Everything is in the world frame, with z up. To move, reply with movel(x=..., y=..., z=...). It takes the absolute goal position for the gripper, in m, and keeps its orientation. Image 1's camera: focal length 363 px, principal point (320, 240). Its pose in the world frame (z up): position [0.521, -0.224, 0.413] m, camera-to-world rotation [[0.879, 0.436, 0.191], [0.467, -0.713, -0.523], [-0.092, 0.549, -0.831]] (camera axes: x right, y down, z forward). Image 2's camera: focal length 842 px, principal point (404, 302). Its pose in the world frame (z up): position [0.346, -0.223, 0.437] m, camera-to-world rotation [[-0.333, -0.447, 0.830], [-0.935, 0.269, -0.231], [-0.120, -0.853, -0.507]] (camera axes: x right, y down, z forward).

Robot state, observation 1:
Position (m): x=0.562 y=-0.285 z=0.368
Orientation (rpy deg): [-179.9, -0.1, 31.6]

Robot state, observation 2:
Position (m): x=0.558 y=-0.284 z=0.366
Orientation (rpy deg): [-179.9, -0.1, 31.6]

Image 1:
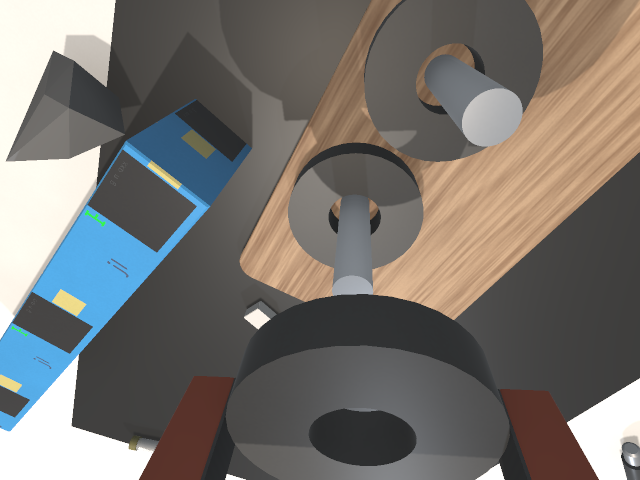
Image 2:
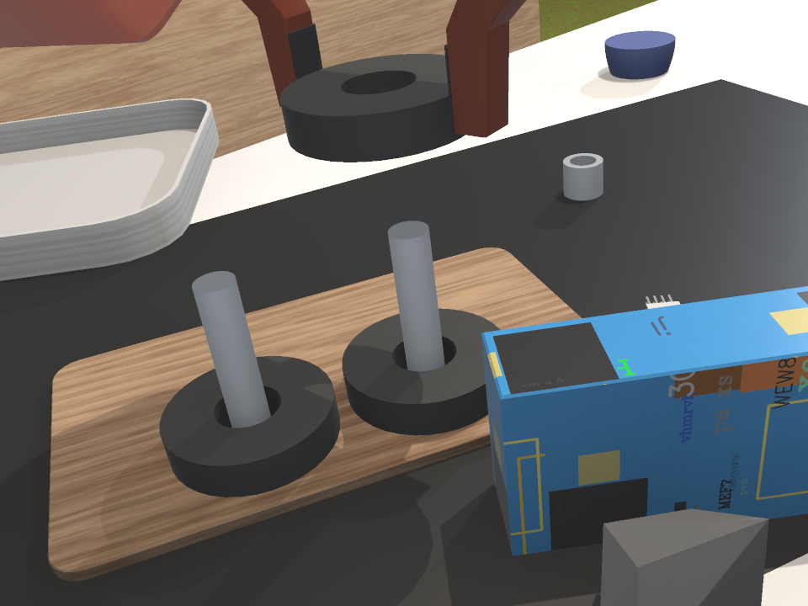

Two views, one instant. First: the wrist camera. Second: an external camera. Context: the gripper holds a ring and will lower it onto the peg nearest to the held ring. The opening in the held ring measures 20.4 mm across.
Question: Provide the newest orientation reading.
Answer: [-179.9, -0.1, 31.6]
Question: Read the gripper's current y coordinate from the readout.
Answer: -0.284
